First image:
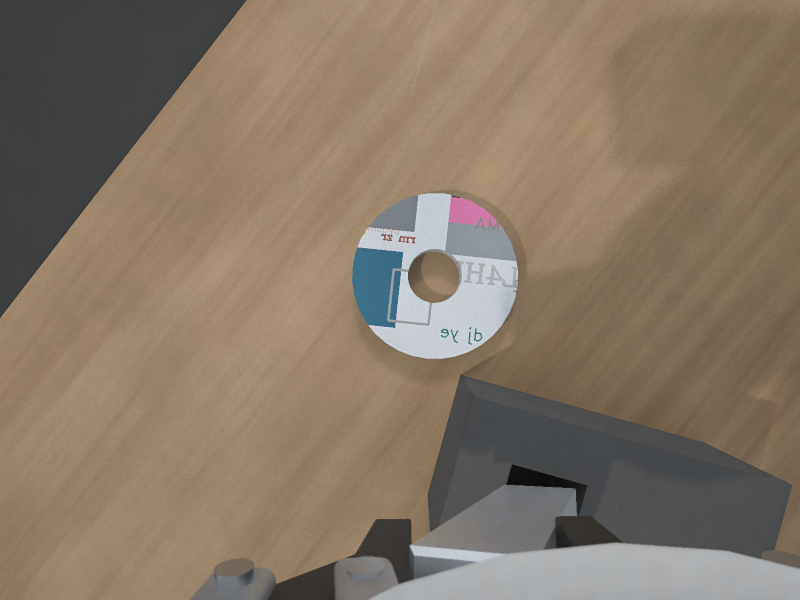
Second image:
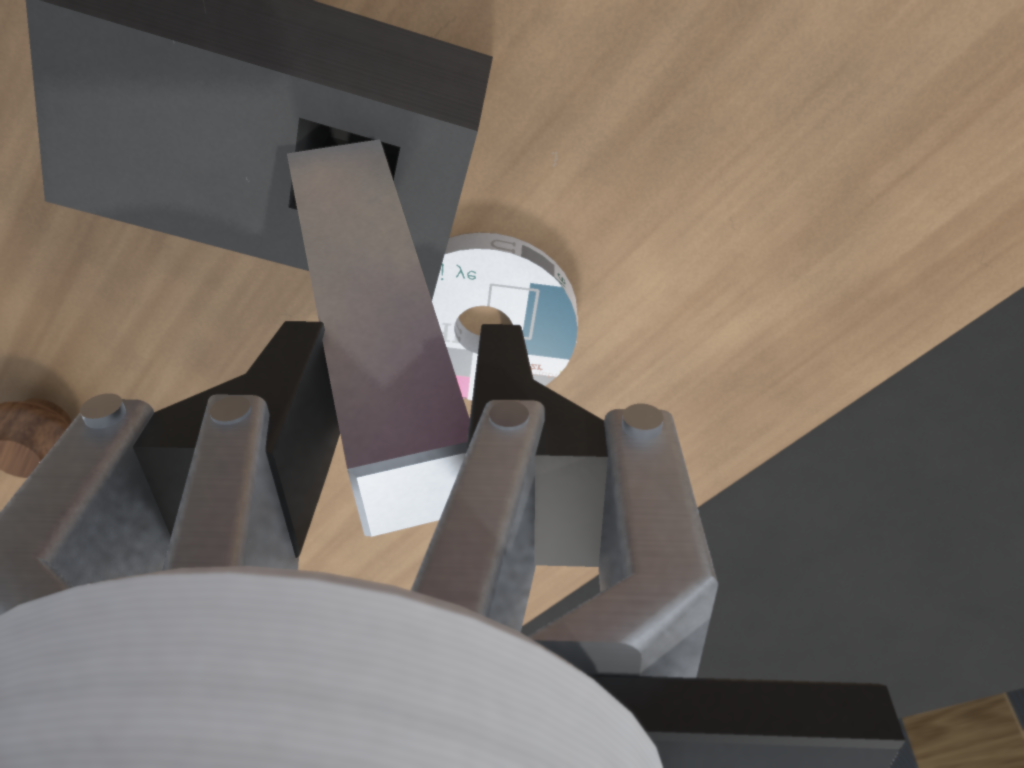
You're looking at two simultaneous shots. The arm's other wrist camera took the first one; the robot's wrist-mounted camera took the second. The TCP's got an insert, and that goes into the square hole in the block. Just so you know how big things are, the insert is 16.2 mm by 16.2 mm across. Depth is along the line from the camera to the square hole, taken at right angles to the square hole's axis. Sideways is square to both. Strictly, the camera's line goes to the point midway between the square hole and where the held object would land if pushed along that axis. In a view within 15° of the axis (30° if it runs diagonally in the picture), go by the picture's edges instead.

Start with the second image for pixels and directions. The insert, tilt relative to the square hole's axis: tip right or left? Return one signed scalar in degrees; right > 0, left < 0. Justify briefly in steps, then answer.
Tip at (340, 182)
50 mm back along its center line: (391, 384)
If it were straight, that would be at (262, 345)
The difference has a component of 134.7 px right
At about 7.3 px/mm, that's 134.7 / 7.3 = 18.5 mm
Its rear end leans asin(18.5 / 50) = 22° that way, so its tip points left
So: -22
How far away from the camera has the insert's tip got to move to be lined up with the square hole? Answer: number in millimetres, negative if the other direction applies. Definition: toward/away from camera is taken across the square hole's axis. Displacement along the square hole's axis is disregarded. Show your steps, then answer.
The second image: tip at (340, 182), square hole at (342, 178)
The first image: tip at (540, 522), square hole at (539, 512)
Let g be the gap along the axis, d the offset away from the second image's camera, and s the offset to the right in the second image
s ≈ -0.1 mm
In the second image it looks 0.8 mm out along the axis: 0.48 g + 0.88 d = 0.8
In the first image it looks 2.1 mm out along the axis: 0.39 g - 0.45 d - 0.8 s = 2.1
Solving: g = 3.8 mm, d = -1.2 mm
So: +1.2
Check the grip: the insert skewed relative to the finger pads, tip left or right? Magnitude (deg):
left, 19 degrees
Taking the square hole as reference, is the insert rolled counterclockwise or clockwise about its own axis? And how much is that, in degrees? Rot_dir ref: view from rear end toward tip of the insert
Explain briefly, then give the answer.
Across its tip, its midline runs from (300, 188) to (379, 175)
Matched to the square hole, that would run from (300, 178) to (378, 185)
So it's rolled about 17° counterclockwise
So: counterclockwise, 17 degrees
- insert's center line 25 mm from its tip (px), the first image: (525, 545)
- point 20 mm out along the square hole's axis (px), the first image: (561, 548)
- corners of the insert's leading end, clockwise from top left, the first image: (508, 488), (571, 491), (574, 558), (510, 552)
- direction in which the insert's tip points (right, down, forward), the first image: [0.35, 0.18, 0.92]
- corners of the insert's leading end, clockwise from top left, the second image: (292, 154), (374, 141), (383, 207), (308, 220)
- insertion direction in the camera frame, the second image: [0.04, -0.64, 0.77]
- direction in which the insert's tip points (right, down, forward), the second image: [-0.28, -0.74, 0.61]
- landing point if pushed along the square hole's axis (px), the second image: (344, 173)
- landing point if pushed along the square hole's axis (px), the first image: (537, 516)
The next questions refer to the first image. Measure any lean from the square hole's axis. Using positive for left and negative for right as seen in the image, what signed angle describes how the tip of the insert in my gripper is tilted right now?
-11°
